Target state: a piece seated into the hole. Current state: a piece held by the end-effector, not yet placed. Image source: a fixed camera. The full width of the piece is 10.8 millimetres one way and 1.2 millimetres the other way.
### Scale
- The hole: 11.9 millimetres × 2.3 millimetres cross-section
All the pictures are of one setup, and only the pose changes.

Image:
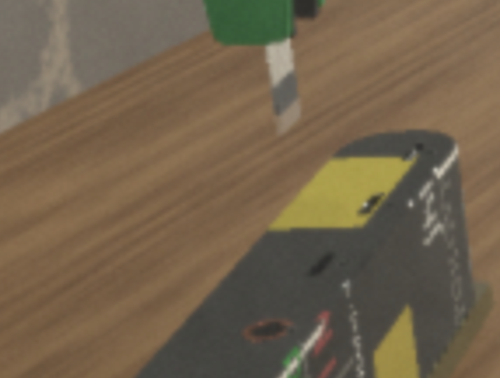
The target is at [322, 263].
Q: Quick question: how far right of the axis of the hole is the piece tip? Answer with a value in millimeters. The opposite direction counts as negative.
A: -3
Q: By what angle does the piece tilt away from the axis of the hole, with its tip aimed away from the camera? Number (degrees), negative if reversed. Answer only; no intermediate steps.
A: 0
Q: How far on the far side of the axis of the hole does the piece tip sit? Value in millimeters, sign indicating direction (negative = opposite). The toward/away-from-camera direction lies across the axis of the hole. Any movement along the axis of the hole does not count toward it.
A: 2
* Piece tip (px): [289, 125]
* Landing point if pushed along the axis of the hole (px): [308, 262]

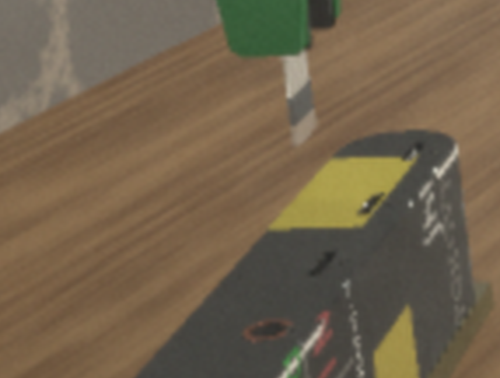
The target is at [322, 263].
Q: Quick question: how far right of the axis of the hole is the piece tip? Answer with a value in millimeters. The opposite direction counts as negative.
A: 0
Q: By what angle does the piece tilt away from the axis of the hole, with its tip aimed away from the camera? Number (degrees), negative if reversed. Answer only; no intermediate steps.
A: 0
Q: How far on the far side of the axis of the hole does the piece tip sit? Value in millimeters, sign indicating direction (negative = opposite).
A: 0
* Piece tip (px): [305, 136]
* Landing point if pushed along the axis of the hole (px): [322, 263]

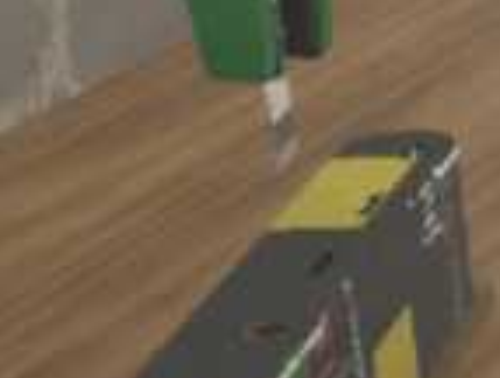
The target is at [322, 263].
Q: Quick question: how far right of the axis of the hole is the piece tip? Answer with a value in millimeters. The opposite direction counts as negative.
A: -4
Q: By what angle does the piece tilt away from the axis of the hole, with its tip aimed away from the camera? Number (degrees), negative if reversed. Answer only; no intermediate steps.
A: 0
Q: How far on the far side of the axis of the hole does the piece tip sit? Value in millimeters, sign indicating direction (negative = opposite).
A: 2
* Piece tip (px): [286, 162]
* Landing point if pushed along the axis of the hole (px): [300, 263]

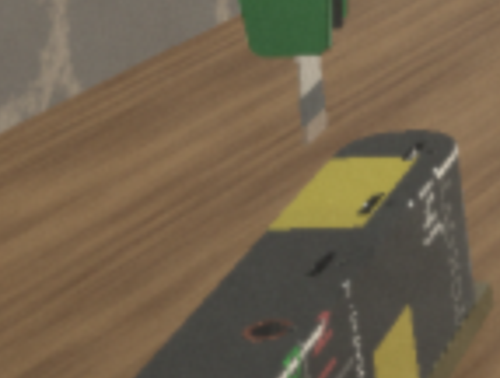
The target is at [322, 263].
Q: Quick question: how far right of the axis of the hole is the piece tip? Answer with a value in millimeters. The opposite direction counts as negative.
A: 2
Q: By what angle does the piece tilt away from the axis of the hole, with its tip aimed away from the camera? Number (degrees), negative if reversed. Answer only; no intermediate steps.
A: 1
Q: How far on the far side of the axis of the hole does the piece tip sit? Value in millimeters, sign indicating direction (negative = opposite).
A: -1
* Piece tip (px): [315, 135]
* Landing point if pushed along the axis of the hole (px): [332, 262]

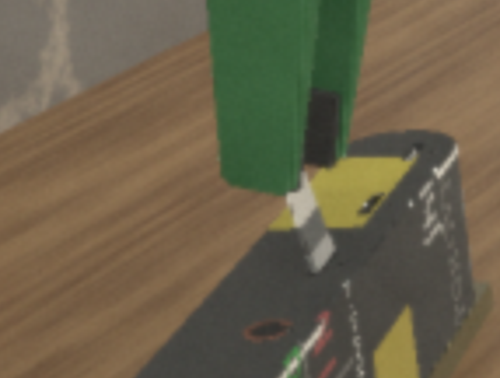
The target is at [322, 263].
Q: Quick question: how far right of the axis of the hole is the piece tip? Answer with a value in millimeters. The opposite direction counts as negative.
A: 0
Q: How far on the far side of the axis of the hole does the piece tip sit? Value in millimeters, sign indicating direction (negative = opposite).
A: 0
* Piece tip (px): [323, 261]
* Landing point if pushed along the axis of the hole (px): [324, 263]

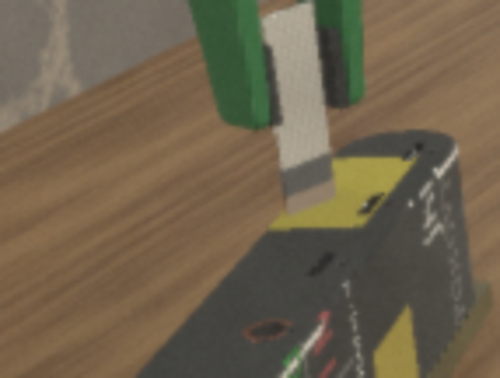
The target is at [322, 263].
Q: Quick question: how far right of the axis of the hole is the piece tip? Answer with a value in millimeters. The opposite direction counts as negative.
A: -1
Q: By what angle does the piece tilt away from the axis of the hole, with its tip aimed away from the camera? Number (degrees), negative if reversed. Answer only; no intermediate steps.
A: 8
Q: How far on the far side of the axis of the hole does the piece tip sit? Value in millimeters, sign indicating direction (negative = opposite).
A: -5
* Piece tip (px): [310, 205]
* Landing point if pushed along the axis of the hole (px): [320, 272]

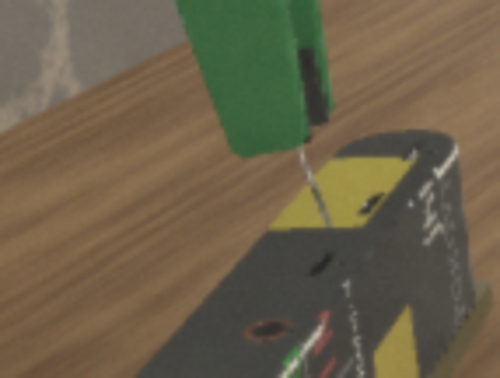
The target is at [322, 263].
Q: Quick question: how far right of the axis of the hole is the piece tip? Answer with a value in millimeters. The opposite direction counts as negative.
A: 2
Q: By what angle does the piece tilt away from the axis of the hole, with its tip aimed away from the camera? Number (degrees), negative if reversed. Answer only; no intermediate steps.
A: 13
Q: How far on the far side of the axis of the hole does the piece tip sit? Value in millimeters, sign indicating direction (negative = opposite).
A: 9
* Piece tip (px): [324, 214]
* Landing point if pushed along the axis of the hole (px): [328, 245]

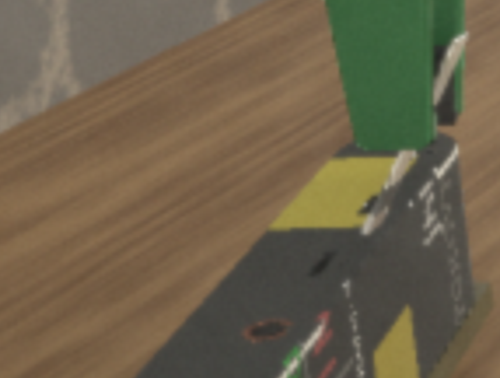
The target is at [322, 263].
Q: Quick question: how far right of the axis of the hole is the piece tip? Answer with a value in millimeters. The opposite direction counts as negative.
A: 10
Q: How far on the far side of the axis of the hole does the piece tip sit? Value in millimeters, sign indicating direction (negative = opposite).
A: -8
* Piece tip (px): [371, 227]
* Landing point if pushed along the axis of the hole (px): [377, 268]
